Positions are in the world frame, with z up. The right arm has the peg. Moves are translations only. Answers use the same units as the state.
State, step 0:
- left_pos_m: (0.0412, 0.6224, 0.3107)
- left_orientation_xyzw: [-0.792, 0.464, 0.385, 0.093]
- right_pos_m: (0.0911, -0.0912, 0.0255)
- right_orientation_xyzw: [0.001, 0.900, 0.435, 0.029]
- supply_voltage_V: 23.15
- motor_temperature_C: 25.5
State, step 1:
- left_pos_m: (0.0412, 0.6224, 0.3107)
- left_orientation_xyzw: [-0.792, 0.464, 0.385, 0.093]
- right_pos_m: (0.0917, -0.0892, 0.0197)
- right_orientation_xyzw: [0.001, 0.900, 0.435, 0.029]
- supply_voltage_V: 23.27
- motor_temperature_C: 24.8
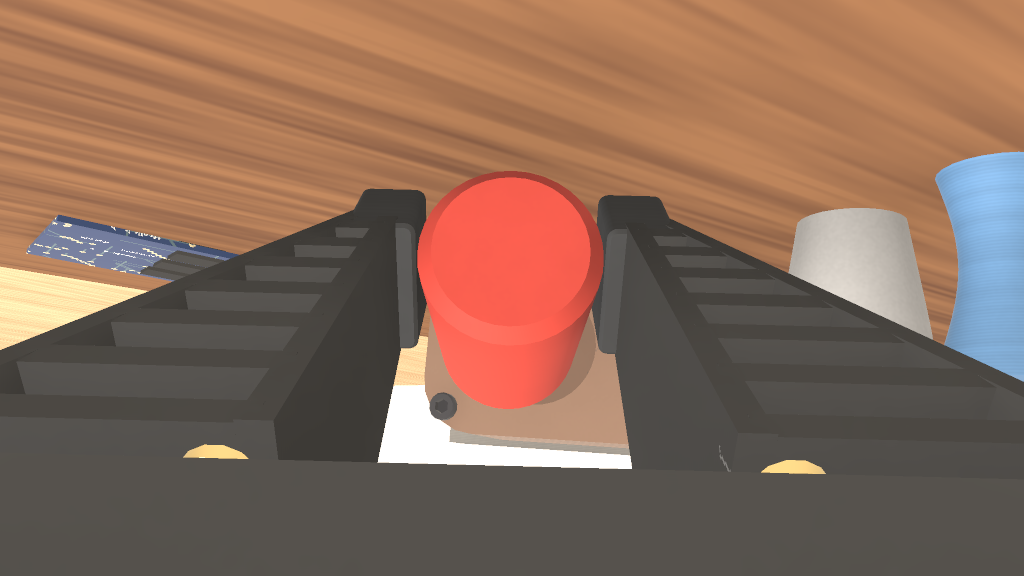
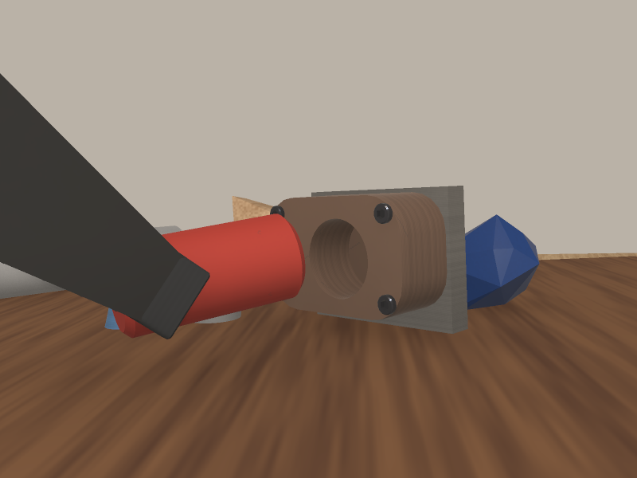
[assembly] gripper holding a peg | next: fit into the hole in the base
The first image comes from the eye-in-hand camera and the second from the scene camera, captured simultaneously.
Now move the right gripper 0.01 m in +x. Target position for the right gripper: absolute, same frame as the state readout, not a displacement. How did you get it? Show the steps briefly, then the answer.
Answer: Now at (0.0917, -0.0892, 0.0197)
Move by (0.0100, 0.0000, 0.0000)
x: 0.0917 + 0.0100 = 0.1017
y: -0.0892 + 0.0000 = -0.0892
z: 0.0197 + 0.0000 = 0.0197
Answer: (0.1017, -0.0892, 0.0197)
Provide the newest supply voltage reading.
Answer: 23.27 V
